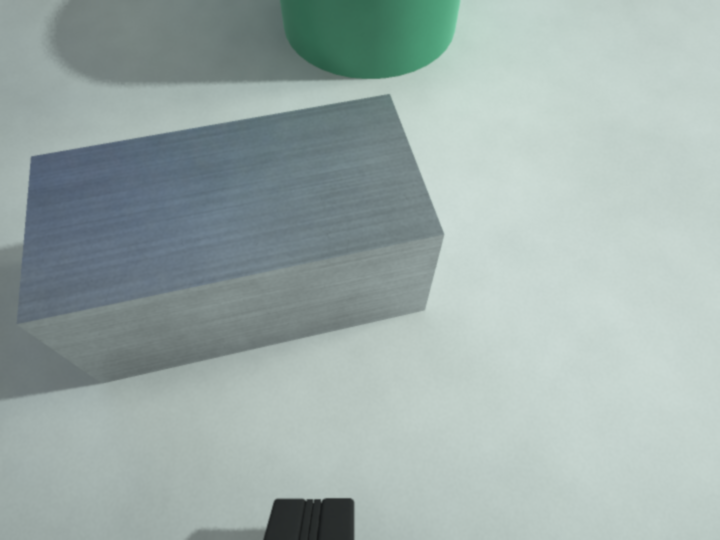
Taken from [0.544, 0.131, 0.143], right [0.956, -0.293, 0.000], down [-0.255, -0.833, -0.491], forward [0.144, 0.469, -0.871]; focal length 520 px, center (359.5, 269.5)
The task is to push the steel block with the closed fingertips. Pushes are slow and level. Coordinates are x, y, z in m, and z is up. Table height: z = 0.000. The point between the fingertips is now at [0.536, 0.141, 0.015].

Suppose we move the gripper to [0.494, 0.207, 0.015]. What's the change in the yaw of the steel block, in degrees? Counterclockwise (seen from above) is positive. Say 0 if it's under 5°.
-18
